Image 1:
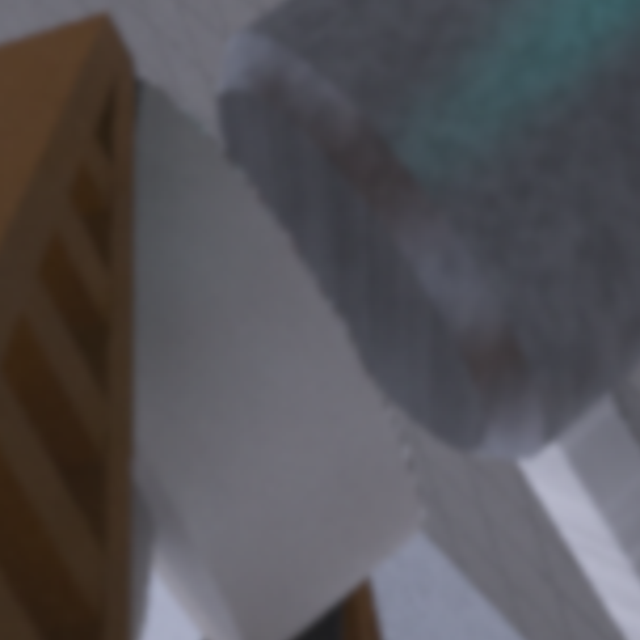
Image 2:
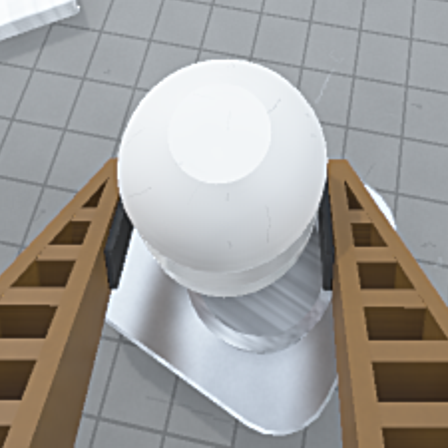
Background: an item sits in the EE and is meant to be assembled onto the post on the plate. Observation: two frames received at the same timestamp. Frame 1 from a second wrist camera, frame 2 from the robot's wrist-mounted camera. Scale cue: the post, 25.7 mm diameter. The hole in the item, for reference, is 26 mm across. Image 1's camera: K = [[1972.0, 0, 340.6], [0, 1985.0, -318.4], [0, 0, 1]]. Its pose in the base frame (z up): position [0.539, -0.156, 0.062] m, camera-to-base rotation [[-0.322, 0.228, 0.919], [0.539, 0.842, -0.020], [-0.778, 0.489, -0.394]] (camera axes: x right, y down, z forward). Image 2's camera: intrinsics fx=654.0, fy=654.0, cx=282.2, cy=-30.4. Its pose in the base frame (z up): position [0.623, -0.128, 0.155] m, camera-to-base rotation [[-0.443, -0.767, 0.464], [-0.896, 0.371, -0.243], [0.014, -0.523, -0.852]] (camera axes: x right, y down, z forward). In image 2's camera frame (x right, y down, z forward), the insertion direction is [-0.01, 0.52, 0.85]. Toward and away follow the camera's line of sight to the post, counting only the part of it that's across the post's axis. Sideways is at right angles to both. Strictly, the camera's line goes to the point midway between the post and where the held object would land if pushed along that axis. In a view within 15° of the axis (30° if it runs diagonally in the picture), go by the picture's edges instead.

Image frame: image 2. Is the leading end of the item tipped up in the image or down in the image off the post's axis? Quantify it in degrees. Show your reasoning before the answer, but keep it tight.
Leading end at [228, 200]
30 mm back along its center line: [221, 144]
If it were straight, that would be at [216, 150]
The difference has a component of 5.7 px up in the image
At about 7.51 px/mm, that's 5.7 / 7.51 = 0.8 mm
Its rear end leans asin(0.8 / 30) = 2° that way, so its leading end points down in the image
Answer: Down, 2°
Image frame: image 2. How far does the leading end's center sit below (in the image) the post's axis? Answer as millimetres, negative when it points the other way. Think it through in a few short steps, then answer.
Leading end at [228, 200], post at [260, 261]
Gap along the axis ≈ 2.1 mm
Pushed straight on, it lands at [229, 203]
Its miss has a component of 58.2 px up in the image
Scale that way ≈ 6.23 px/mm
Offset = 58.2 / 6.23 = 9.3 mm
Answer: -9.3
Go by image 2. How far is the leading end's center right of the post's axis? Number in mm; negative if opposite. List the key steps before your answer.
Leading end at [228, 200], post at [260, 261]
Gap along the axis ≈ 2.1 mm
Pushed straight on, it lands at [229, 203]
Its miss has a component of 32.8 px left
Scale that way ≈ 5.87 px/mm
Offset = 32.8 / 5.87 = 5.6 mm
Answer: -5.6
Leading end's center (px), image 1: [258, 297]
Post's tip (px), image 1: [343, 268]
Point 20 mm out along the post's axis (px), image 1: [11, 528]
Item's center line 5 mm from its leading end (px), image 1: [184, 350]
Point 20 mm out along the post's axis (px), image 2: [258, 241]
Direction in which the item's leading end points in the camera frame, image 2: [-0.04, 0.54, 0.84]
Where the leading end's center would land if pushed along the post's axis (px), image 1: [289, 273]
